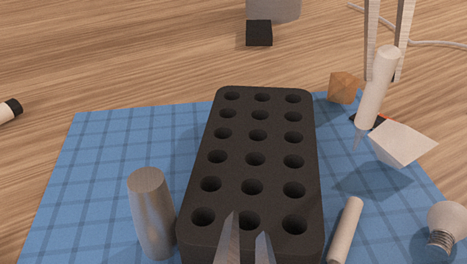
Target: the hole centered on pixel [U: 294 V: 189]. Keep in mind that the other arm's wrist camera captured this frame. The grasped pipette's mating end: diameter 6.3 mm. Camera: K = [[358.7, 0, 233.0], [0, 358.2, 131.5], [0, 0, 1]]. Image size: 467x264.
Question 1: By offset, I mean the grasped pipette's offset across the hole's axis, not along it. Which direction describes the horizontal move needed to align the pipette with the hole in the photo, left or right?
Left

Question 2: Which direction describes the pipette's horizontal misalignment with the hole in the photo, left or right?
Right

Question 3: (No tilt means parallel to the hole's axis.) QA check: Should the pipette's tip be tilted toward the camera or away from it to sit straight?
The tip should be tilted 12.2° toward the camera.

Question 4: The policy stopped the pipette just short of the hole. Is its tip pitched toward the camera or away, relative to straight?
Its tip is pitched away from the camera.

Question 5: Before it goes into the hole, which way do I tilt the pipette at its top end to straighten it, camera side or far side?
Far side

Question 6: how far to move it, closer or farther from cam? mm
closer, 28.7 mm

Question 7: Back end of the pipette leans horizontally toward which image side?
Right

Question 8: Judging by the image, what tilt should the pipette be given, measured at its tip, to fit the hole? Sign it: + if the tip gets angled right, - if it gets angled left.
2.9°

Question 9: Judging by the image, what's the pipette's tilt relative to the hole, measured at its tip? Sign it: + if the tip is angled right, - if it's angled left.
-2.9°
